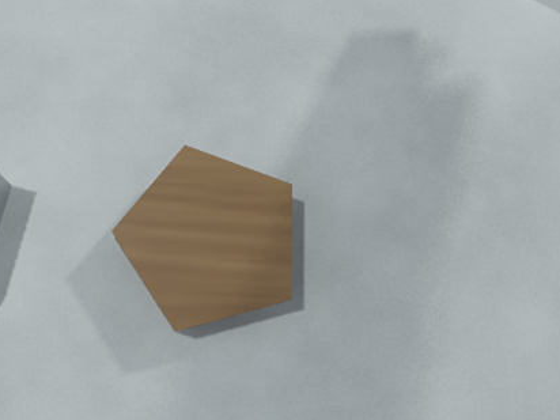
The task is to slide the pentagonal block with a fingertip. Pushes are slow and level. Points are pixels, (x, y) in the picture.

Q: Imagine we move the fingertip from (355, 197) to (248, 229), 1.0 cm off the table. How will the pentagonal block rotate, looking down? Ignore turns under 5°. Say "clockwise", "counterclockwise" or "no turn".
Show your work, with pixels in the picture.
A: In the picture, it goes mostly left.
The center of mass is at (209, 240).
The push's line passes through the center of mass.
Pushing left, through the center of mass, slides it with almost no turn.
Answer: no turn
